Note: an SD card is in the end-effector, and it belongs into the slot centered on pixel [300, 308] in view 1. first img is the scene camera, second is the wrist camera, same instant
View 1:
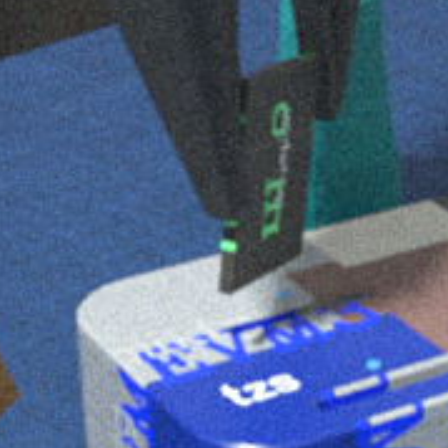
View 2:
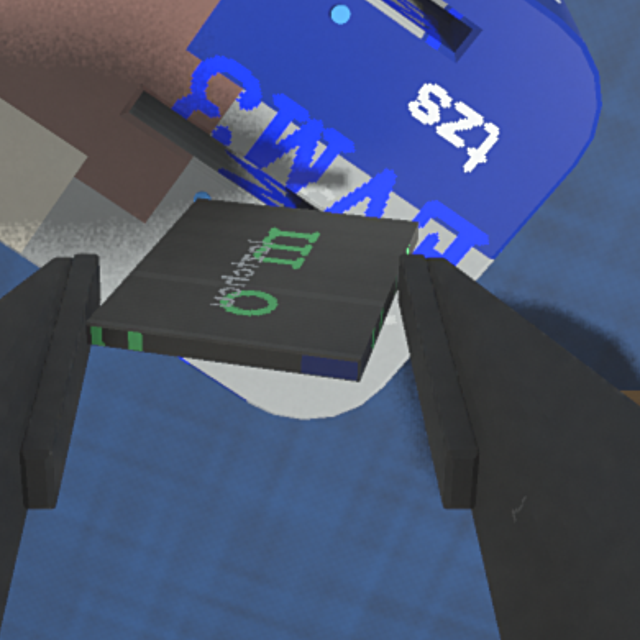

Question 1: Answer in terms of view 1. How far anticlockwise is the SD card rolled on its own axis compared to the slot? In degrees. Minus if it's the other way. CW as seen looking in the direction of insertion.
34.4
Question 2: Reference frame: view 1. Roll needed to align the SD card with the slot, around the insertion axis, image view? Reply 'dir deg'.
cw 34.4
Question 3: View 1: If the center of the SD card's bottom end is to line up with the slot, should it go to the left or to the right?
Right
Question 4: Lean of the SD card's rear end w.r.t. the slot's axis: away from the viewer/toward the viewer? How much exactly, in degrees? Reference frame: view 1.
7.8° away
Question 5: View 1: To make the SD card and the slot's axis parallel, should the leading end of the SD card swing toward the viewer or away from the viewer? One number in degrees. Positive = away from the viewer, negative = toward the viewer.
7.8
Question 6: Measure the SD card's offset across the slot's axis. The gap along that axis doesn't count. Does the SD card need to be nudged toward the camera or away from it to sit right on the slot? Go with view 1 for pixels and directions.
Away from it
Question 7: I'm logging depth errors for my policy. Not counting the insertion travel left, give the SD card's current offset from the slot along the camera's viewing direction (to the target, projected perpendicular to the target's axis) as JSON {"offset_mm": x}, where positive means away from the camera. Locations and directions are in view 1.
{"offset_mm": -7.8}
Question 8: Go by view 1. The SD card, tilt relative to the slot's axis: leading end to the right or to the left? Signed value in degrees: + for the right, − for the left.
-6.3
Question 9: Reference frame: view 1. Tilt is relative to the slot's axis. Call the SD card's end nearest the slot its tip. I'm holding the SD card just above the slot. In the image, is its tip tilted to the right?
No
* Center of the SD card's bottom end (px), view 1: [261, 274]
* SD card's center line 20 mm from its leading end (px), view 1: [272, 144]
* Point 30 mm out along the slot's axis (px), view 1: [296, 129]
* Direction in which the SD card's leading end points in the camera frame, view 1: [-0.10, 0.94, 0.32]
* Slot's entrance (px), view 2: [227, 165]
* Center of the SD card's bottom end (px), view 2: [306, 217]
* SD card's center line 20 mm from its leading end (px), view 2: [256, 294]
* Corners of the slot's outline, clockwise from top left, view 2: [142, 92], [326, 216], [309, 237], [127, 114]
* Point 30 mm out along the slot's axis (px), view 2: [189, 284]
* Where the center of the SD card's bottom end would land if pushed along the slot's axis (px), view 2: [311, 182]
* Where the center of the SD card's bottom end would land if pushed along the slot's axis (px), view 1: [263, 332]
